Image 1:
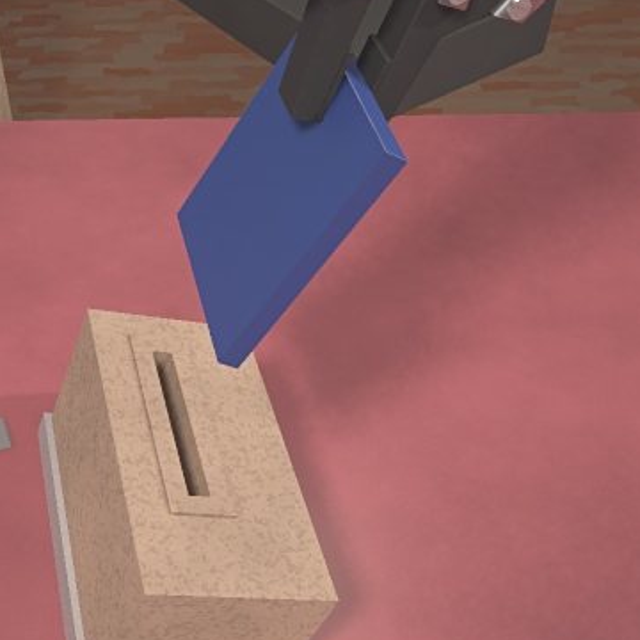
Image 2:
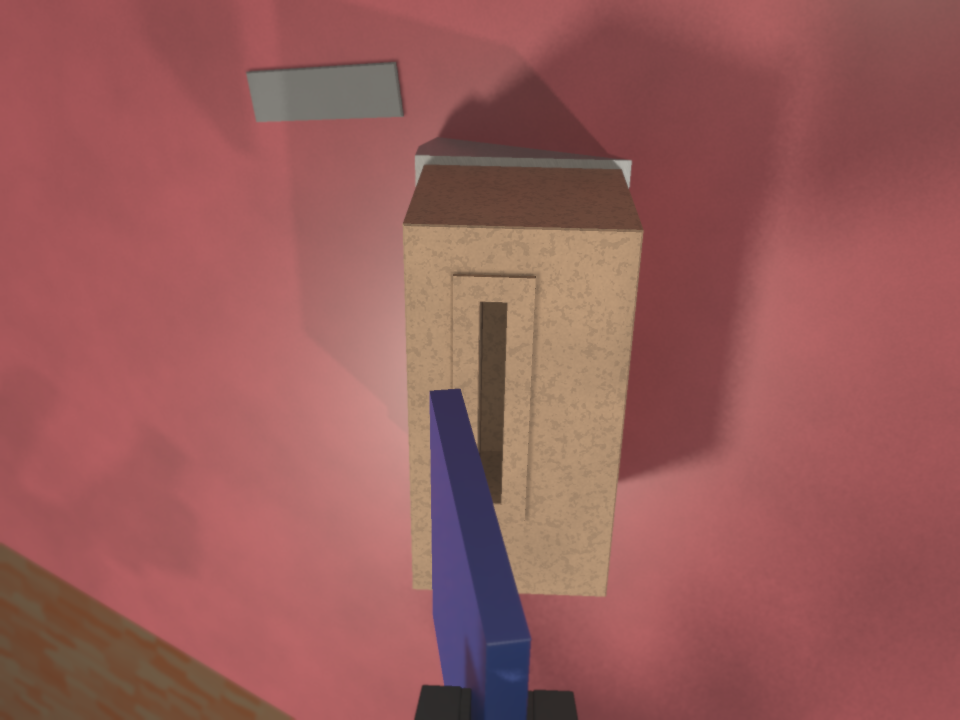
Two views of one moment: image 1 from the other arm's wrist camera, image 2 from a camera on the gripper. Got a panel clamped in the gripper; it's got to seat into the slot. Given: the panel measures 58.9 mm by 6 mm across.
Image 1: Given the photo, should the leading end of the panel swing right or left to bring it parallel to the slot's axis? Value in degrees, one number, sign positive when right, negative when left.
11
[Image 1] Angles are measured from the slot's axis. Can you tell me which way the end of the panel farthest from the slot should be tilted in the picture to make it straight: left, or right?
Left
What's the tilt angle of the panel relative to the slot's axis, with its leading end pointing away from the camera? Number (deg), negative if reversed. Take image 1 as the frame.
-4
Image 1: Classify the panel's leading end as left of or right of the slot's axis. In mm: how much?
Left, 9 mm
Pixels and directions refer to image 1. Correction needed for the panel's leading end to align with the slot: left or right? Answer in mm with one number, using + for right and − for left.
9
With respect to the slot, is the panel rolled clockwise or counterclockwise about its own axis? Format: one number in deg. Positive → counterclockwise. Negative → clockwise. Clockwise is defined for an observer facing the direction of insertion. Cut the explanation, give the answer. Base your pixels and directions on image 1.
0
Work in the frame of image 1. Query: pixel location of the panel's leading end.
(204, 287)
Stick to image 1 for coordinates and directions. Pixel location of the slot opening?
(179, 418)
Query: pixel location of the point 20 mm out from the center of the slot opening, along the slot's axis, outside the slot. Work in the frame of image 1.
(202, 370)
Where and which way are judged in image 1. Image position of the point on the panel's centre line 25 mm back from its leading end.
(257, 215)
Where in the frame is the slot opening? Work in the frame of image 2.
(491, 409)
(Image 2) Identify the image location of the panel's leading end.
(445, 509)
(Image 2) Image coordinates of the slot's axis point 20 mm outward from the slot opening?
(488, 452)
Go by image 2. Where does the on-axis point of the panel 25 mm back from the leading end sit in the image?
(463, 594)
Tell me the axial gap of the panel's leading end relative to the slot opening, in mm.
46 mm
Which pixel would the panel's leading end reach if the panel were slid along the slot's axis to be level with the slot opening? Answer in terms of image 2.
(459, 398)
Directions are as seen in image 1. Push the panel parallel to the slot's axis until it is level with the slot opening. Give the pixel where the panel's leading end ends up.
(152, 409)
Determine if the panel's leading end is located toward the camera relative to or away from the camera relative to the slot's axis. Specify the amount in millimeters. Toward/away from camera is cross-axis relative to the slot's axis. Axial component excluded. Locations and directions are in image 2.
Toward, 2 mm
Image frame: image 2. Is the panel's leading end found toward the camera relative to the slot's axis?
Yes
